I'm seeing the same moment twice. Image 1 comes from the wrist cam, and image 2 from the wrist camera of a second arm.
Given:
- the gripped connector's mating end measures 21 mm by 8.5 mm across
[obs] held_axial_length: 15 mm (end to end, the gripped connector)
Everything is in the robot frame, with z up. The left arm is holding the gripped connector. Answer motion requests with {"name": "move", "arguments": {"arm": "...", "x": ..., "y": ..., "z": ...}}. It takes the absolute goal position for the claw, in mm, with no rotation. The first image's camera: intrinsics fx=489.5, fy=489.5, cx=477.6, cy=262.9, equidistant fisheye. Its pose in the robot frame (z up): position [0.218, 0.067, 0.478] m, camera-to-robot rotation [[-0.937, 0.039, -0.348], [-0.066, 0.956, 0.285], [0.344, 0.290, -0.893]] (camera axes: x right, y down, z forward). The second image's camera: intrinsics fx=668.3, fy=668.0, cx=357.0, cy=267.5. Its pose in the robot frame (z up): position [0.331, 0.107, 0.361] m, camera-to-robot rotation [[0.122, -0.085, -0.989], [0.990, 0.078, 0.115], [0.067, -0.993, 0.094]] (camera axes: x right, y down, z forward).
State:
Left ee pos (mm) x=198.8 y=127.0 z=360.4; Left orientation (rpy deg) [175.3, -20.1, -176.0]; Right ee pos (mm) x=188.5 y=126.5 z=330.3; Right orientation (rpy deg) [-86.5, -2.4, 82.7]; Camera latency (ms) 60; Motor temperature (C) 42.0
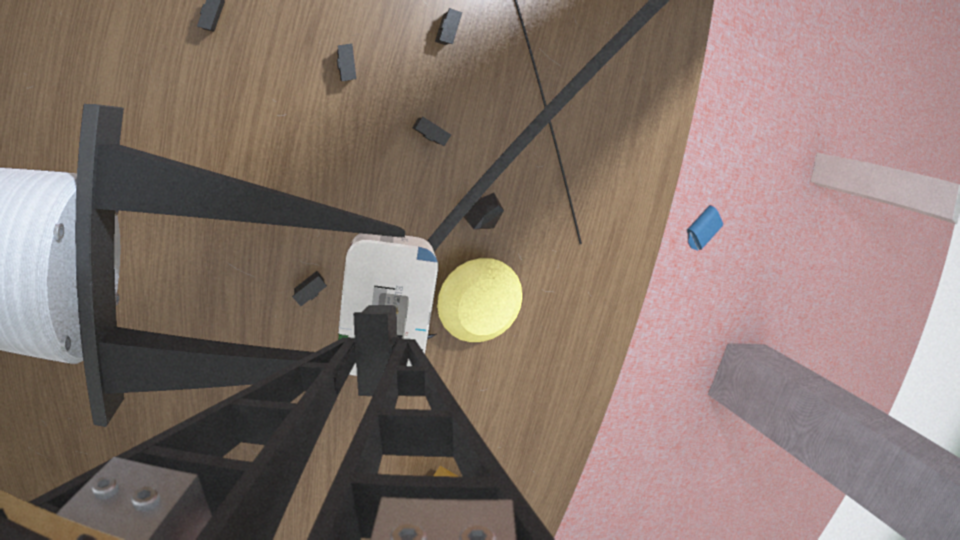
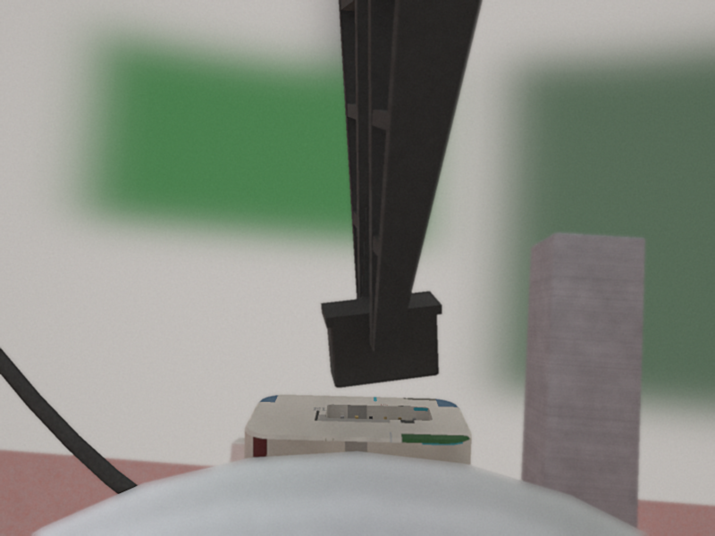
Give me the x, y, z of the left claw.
x=198.8 y=127.0 z=360.4
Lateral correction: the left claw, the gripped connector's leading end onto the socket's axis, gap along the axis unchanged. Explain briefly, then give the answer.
Now at x=198.8 y=127.0 z=360.4
Move by x=-2.1 y=-0.6 z=0.4
x: 198.8 - 2.1 = 196.7
y: 127.0 - 0.6 = 126.4
z: 360.4 + 0.4 = 360.8
Final answer: {"name": "move", "arguments": {"arm": "left", "x": 196.7, "y": 126.4, "z": 360.8}}
